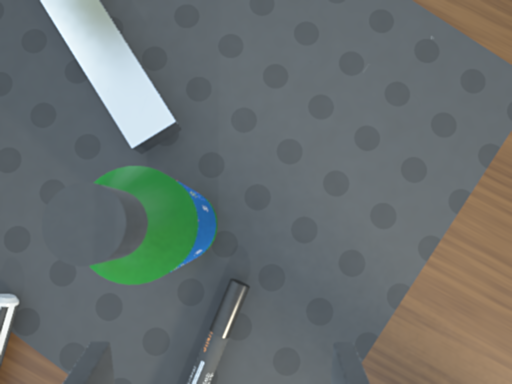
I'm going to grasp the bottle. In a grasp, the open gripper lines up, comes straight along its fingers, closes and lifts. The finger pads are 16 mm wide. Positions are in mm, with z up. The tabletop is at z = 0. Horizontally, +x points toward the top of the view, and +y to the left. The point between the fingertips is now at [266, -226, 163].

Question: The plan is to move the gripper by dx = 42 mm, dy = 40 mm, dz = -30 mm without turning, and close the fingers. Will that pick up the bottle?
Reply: Yes.

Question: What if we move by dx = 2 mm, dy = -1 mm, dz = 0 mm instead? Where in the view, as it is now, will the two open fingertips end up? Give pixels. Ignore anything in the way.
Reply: [118, 353] and [335, 353]

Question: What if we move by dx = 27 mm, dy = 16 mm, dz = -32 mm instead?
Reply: [108, 264] and [276, 265]

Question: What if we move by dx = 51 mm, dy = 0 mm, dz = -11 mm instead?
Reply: [130, 205] and [322, 206]
